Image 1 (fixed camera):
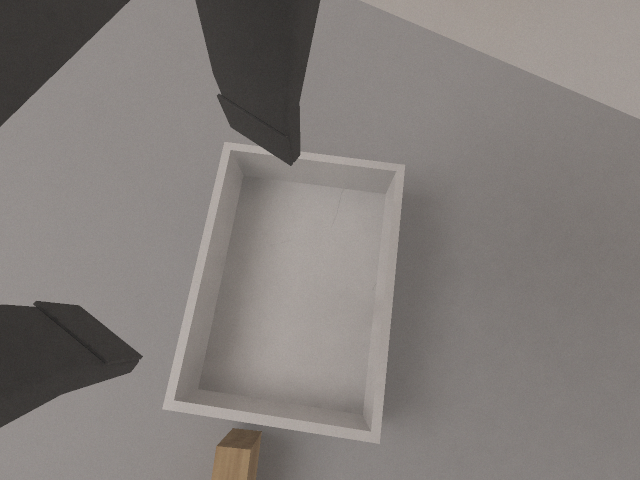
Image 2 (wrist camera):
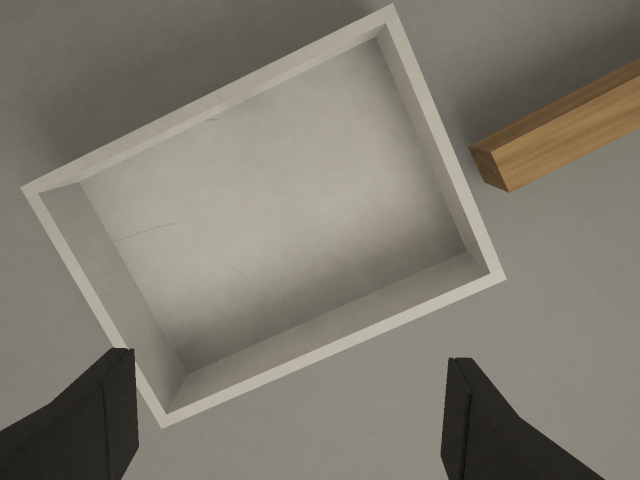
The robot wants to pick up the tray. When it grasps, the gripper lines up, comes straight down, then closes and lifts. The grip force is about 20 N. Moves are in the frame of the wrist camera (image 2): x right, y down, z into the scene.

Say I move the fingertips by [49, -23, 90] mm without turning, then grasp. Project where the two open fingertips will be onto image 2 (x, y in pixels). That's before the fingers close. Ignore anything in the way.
[357, 261] and [526, 266]

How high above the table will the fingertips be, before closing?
11 mm

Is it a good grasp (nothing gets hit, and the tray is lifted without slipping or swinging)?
Yes.

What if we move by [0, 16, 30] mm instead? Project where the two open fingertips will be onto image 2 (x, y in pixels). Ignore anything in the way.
[175, 428] and [417, 435]
